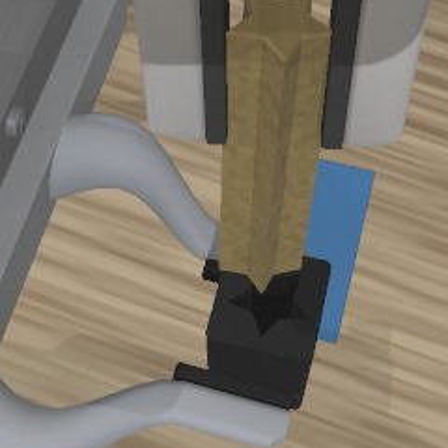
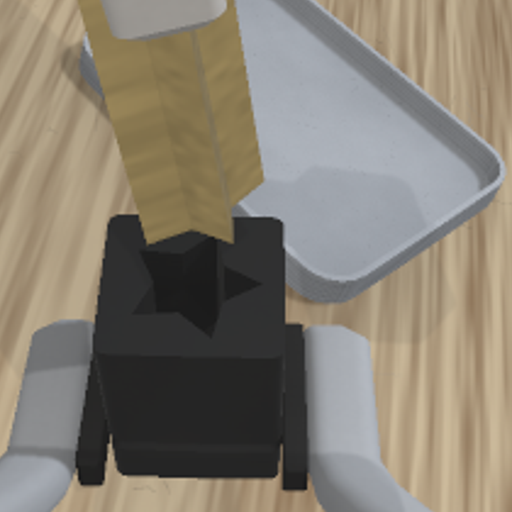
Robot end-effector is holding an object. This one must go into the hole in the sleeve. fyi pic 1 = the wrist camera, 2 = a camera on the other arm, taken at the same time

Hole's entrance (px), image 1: [270, 298]
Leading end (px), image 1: [259, 259]
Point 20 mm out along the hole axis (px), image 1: [276, 233]
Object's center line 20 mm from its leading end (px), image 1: [268, 161]
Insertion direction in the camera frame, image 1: [-0.03, 0.47, 0.88]
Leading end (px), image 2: [196, 202]
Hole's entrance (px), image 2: [192, 283]
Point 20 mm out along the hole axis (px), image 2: [183, 128]
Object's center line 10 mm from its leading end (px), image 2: [176, 114]
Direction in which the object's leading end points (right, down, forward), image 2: [0.11, 0.77, 0.62]
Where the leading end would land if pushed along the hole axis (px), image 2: [201, 299]
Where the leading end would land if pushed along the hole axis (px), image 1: [256, 301]
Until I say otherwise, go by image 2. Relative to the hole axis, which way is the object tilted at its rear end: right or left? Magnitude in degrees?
7° left
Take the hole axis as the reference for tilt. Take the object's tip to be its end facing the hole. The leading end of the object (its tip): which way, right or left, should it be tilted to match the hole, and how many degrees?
Left, 7°
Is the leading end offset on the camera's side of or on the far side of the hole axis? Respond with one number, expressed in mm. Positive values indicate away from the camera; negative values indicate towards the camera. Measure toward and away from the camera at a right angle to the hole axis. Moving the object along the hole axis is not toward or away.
-2.0
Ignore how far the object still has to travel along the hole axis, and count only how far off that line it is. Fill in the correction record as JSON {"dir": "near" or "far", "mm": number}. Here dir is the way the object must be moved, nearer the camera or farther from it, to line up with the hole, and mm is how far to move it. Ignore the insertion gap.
{"dir": "far", "mm": 2.0}
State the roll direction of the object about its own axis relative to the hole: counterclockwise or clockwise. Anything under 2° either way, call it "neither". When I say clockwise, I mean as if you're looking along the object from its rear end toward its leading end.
Counterclockwise
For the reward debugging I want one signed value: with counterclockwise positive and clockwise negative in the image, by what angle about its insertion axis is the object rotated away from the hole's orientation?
15°
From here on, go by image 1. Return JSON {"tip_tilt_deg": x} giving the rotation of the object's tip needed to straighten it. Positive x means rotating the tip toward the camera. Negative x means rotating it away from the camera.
{"tip_tilt_deg": -7}
